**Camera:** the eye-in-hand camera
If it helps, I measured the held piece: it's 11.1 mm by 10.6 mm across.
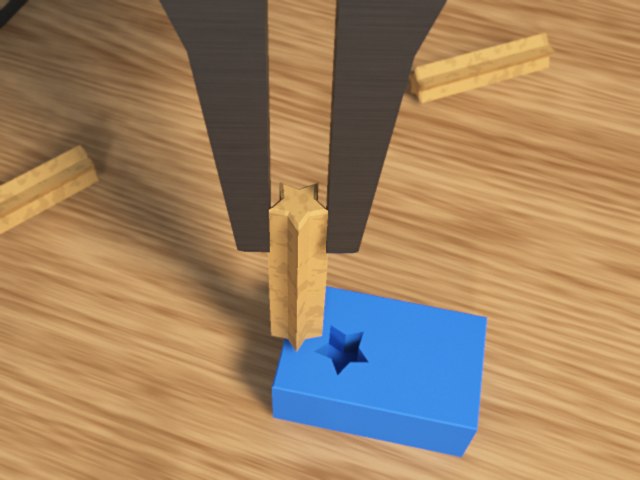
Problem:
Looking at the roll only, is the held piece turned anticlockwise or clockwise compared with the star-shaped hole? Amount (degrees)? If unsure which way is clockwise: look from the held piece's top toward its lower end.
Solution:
12° anticlockwise
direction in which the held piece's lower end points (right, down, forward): [-0.03, 0.56, 0.83]
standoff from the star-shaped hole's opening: 1.5 mm

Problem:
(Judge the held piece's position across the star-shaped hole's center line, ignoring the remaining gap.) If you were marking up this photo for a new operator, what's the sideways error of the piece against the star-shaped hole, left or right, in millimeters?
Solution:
Left, 10.5 mm

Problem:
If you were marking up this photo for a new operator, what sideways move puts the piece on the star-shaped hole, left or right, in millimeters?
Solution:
Right, 10.5 mm
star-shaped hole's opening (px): (342, 349)
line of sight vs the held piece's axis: 27°
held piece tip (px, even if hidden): (296, 329)
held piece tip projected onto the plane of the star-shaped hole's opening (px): (296, 332)

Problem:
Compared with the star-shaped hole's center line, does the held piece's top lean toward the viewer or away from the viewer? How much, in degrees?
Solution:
0°
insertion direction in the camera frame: [-0.03, 0.56, 0.83]
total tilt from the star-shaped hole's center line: 0°
